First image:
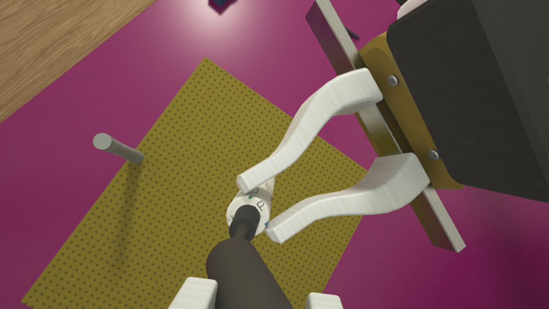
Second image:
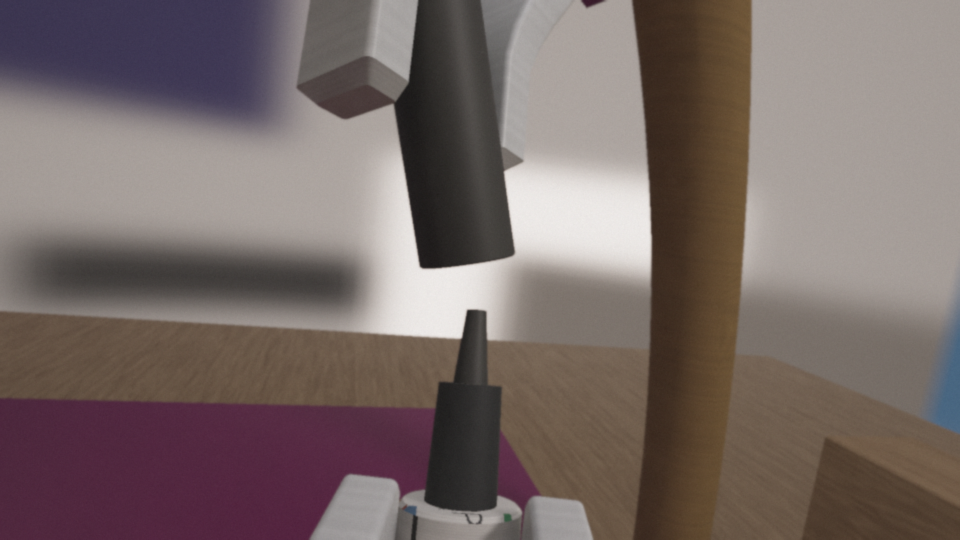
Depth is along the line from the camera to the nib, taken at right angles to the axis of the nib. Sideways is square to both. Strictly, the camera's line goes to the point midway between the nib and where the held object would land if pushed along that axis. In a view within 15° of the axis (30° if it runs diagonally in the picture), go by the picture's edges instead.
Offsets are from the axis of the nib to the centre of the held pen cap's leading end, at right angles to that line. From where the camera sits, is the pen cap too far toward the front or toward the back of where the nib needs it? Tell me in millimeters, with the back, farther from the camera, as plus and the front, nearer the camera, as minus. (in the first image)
+2 mm
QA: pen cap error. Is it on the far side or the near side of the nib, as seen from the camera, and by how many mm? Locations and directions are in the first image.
Far side, 2 mm
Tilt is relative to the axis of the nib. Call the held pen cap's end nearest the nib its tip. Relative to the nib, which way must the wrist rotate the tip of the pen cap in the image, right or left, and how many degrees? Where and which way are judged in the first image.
Right, 20.5 degrees
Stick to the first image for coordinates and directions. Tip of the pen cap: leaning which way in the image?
Left
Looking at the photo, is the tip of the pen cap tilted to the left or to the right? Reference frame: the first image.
To the left.
